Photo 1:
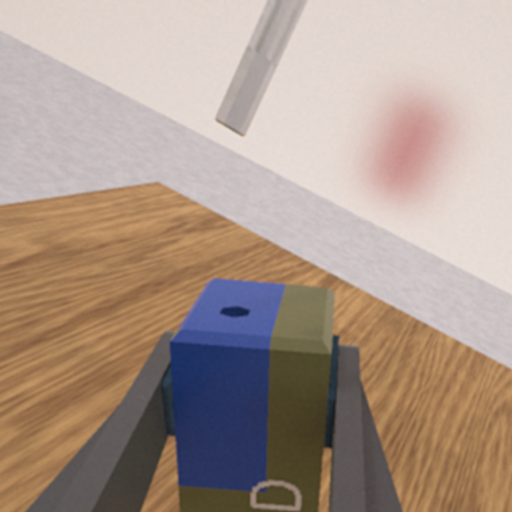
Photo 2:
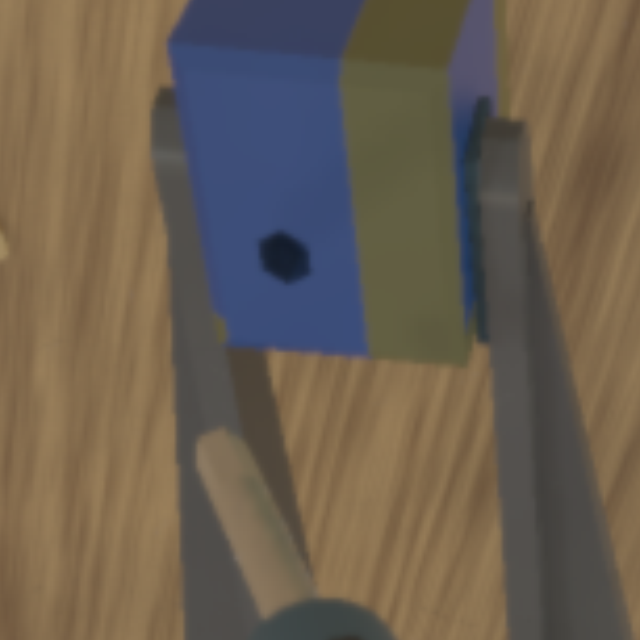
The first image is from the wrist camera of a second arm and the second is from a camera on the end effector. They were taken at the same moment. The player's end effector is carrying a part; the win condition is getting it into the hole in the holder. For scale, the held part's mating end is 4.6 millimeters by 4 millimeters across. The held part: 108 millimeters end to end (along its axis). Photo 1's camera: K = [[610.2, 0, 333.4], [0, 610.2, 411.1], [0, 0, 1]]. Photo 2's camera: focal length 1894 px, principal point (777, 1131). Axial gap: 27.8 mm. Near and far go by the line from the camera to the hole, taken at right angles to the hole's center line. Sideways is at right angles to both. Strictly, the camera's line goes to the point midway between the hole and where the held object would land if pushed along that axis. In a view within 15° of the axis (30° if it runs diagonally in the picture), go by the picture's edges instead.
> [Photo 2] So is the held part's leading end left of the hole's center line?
No
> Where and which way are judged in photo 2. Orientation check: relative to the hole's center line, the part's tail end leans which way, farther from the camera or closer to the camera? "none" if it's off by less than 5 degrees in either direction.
Closer
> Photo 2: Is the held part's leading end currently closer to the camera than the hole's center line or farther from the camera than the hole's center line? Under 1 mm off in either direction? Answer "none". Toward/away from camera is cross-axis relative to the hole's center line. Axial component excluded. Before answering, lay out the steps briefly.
Photo 2: leading end at (220, 452), hole at (284, 257)
Photo 1: leading end at (229, 129), hole at (235, 311)
Let g be the gap along the axis, d the offset away from photo 2's camera, and s the offset to the right in photo 2
s ≈ 0.8 mm
In photo 2 it looks 16.8 mm out along the axis: 0.53 g + 0.85 d = 16.8
In photo 1 it looks 25.1 mm out along the axis: 0.93 g - 0.29 d - 0.21 s = 25.1
Solving: g = 27.9 mm, d = 2.4 mm
Answer: Farther
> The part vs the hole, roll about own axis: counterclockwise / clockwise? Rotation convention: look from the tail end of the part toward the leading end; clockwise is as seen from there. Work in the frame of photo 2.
Clockwise
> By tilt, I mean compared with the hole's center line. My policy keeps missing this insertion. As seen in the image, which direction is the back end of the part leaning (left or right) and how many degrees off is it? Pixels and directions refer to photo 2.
Right, 18 degrees
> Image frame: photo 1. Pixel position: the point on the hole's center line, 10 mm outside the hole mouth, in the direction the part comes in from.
(234, 251)
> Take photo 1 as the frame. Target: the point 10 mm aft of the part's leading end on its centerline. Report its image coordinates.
(261, 57)
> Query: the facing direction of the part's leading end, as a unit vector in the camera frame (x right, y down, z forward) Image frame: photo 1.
[-0.49, 0.82, 0.30]
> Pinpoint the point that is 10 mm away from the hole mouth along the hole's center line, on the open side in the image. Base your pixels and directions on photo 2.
(262, 314)
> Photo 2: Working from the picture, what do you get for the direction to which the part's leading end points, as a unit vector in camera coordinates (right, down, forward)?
[-0.38, -0.65, 0.65]
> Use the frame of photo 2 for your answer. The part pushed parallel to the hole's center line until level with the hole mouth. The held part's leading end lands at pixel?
(285, 282)
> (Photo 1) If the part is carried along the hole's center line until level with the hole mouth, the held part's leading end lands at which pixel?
(230, 317)
